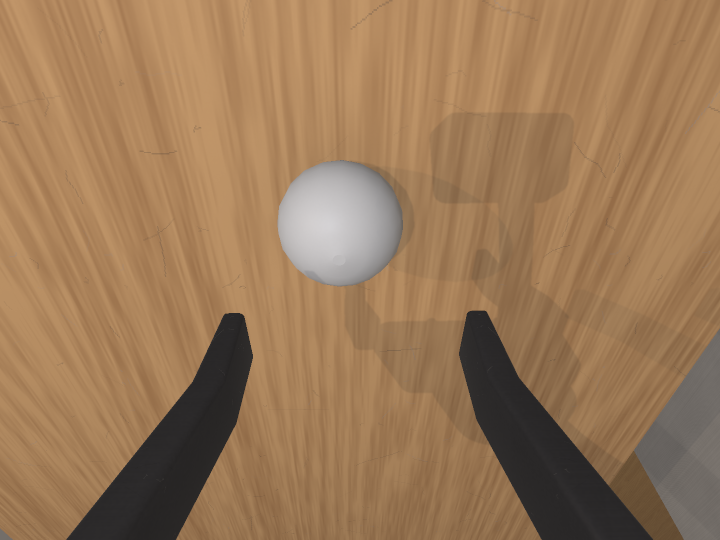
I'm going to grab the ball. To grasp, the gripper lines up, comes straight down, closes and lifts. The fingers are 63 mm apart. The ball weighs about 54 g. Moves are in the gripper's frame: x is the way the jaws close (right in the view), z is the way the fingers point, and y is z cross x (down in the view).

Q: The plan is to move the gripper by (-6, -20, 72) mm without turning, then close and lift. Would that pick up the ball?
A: No
